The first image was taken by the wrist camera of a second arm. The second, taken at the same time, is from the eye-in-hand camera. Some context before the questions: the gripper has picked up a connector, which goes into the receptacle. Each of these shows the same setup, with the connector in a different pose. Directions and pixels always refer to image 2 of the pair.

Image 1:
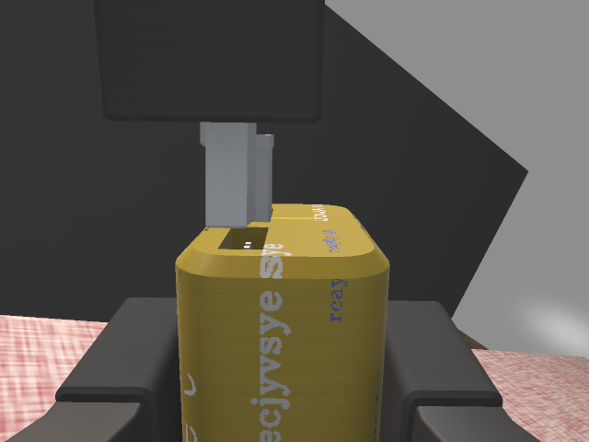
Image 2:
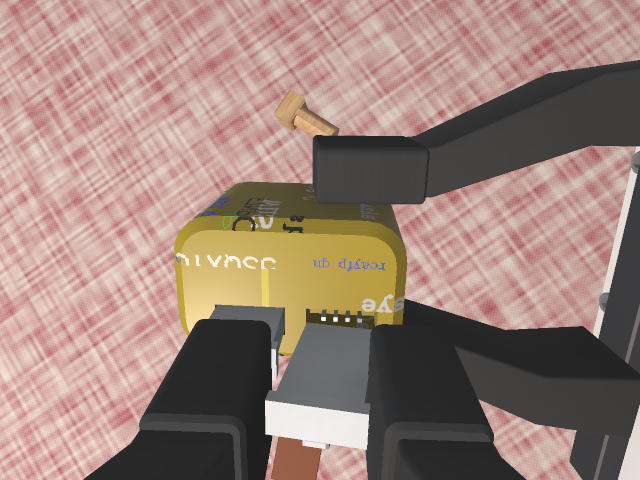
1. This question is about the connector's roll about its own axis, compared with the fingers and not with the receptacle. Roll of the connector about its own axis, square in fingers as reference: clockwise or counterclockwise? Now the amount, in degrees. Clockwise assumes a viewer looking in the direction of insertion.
0°
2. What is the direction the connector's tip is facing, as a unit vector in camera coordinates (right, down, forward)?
[0.19, -0.31, 0.93]

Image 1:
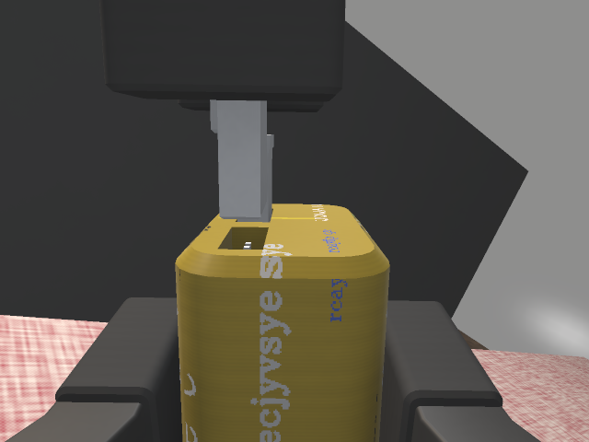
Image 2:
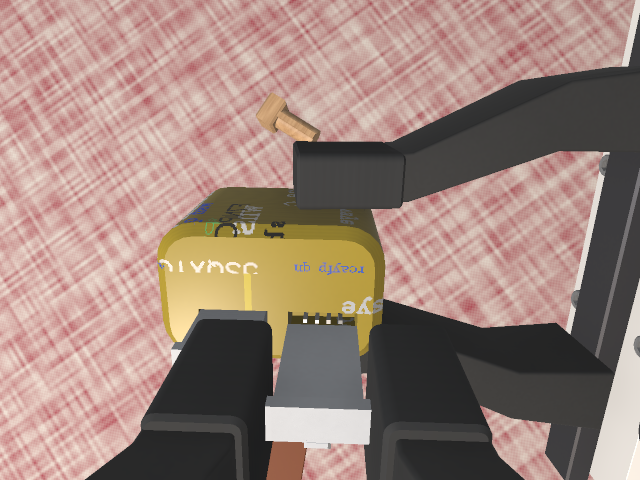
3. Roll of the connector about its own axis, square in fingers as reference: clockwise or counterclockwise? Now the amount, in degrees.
0°
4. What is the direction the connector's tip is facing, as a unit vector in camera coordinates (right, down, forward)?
[0.03, -0.32, 0.95]
